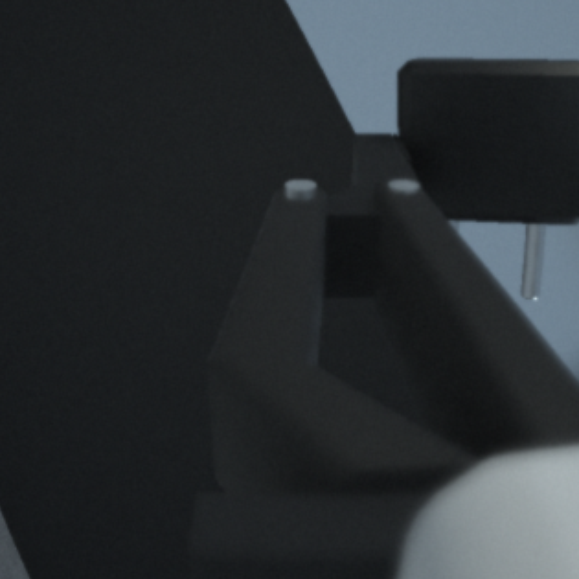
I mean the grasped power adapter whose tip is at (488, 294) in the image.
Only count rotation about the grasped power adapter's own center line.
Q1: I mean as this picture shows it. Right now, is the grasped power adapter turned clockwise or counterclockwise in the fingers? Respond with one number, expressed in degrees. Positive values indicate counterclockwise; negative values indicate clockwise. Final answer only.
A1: -18
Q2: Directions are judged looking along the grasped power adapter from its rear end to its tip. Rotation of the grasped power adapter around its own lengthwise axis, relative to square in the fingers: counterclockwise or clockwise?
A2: Clockwise
